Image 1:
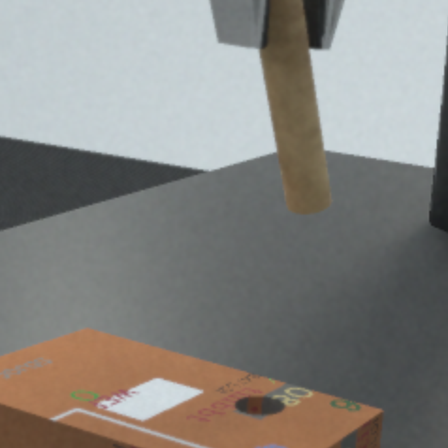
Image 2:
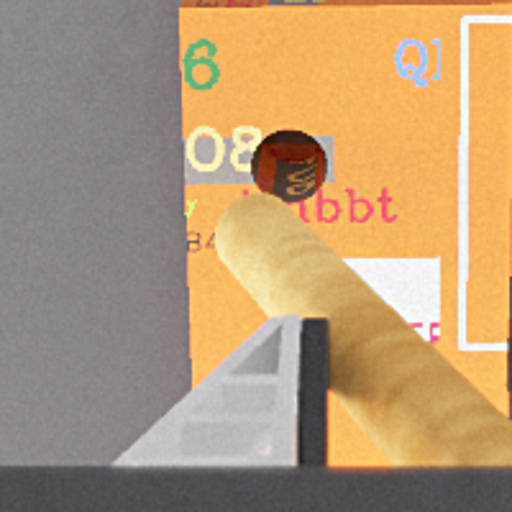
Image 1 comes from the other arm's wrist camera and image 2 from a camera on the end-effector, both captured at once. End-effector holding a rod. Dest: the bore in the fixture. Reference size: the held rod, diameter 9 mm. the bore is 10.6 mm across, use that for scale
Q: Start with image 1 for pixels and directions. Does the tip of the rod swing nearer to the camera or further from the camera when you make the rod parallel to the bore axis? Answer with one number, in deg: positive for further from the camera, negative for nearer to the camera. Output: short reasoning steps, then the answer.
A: If it were straight, the rod would be seen about 78° from end-on
It's seen about 61° from end-on
Its tail end leans 78 - 61 = 17° nearer to the camera, so its tip points further from the camera
So: -17

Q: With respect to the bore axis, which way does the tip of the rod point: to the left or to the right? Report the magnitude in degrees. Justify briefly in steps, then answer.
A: Tip at (309, 202)
30 mm back along its center line: (286, 60)
If it were straight, that would be at (320, 50)
The difference has a component of 34.1 px to the left
At about 5.45 px/mm, that's 34.1 / 5.45 = 6.3 mm
Its tail end leans asin(6.3 / 30) = 12° that way, so its tip points to the right
So: right, 12°

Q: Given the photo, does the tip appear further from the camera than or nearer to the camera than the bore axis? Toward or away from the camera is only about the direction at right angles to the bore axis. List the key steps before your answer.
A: Image 1: tip at (309, 202), bore at (260, 405)
Image 2: tip at (255, 233), bore at (289, 166)
Let g be the gap along the axis, d the offset away from image 1's camera, and s the offset to the right in image 1
s ≈ 7.1 mm
In image 1 it looks 41.0 mm out along the axis: 0.92 g + 0.39 d - 0.01 s = 41.0
In image 2 it looks -2.9 mm across the axis (right is positive): -0.79 d - 0.61 s = -2.9
Solving: g = 45.4 mm, d = -1.8 mm
So: nearer

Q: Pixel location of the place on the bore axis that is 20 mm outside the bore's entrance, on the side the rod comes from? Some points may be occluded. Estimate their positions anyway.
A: (265, 317)

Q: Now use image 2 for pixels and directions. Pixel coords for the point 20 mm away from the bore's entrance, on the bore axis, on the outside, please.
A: (284, 215)

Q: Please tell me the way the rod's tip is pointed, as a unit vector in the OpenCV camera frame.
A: [-0.36, -0.23, 0.90]

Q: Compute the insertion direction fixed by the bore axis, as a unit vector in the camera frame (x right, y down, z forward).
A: [0.00, -0.23, 0.97]

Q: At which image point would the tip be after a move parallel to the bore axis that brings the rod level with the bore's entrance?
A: (272, 117)

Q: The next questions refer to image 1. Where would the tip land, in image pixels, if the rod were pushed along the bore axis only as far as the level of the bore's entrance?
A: (293, 410)
